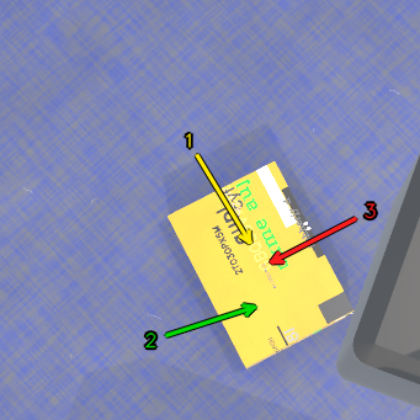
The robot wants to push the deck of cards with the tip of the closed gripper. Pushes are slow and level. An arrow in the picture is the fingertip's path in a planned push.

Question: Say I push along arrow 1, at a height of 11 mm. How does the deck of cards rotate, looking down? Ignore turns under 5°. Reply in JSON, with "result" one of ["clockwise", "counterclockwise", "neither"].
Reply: {"result": "neither"}
